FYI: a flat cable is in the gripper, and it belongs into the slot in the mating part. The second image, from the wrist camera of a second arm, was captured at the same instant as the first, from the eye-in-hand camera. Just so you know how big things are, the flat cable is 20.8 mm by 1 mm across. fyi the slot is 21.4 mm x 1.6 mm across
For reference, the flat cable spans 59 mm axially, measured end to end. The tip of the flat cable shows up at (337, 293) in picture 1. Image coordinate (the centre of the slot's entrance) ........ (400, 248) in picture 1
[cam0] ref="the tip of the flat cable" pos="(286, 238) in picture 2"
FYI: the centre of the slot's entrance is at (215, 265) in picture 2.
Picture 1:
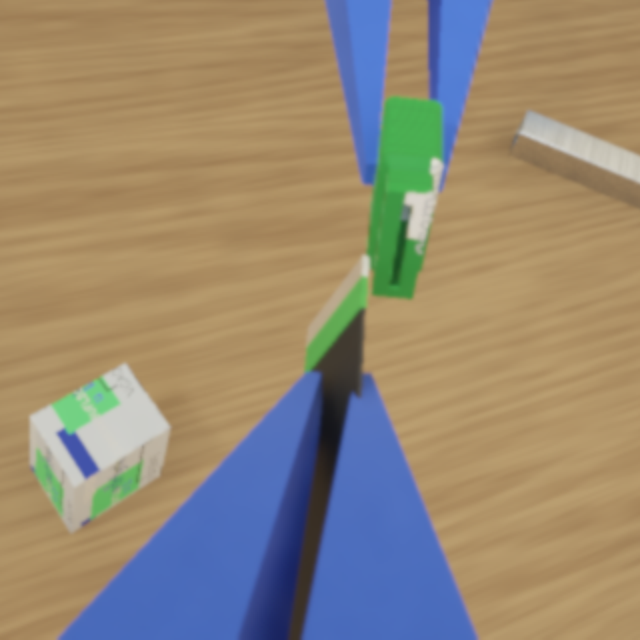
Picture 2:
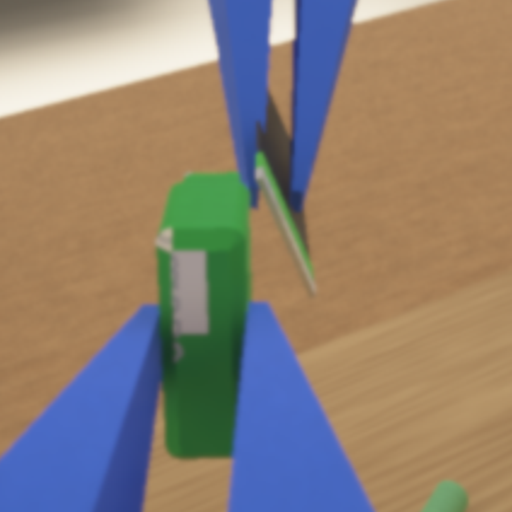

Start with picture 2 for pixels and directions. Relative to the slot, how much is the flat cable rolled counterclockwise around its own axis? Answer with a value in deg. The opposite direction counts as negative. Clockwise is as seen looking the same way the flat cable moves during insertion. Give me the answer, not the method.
-21
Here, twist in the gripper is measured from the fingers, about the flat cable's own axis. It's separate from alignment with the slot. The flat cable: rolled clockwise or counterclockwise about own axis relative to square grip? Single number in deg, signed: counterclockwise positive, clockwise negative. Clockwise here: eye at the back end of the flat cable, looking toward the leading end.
-28
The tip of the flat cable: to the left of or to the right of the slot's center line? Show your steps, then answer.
Leading end at (286, 238), slot at (215, 265)
Gap along the axis ≈ 10.2 mm
Pushed straight in, it lands at (286, 269)
Its miss has a component of 71.5 px right
Scale that way ≈ 7.18 px/mm
Offset = 71.5 / 7.18 = 10.0 mm
So: right
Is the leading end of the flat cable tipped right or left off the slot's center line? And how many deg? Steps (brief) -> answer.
Leading end at (286, 238)
50 mm back along its center line: (277, 125)
If it were straight, that would be at (285, 128)
The difference has a component of 8.1 px left
At about 5.26 px/mm, that's 8.1 / 5.26 = 1.5 mm
Its back end leans asin(1.5 / 50) = 2° that way, so its leading end points right
So: right, 2°
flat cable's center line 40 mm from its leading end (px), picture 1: (320, 536)
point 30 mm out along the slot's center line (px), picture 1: (393, 404)
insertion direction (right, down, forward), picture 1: [0.02, -0.65, 0.76]
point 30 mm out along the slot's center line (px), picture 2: (225, 185)
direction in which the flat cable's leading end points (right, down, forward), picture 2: [0.04, 0.22, -0.97]
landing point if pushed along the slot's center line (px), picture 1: (342, 245)
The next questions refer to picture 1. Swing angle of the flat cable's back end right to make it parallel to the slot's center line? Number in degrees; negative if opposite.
-2
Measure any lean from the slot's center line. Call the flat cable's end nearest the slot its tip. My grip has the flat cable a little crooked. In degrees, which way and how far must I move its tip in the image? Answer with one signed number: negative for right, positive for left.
-2°
